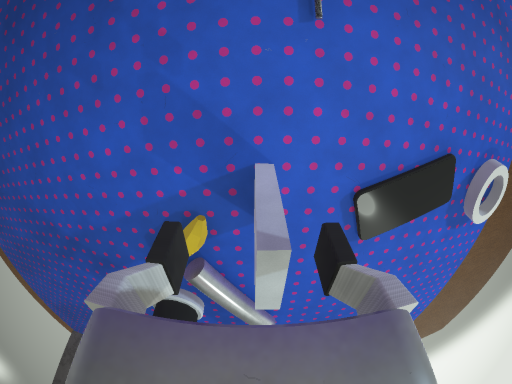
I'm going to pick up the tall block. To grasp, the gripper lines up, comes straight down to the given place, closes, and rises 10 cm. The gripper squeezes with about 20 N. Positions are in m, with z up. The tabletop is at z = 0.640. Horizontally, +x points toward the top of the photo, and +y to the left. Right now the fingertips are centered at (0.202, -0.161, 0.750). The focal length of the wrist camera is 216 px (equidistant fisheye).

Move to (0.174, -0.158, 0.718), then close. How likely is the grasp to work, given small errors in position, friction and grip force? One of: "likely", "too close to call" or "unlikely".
likely

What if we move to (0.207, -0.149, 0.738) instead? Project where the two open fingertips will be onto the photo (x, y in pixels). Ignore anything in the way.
(169, 217) and (291, 219)

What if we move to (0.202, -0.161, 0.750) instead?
(186, 240) and (317, 240)
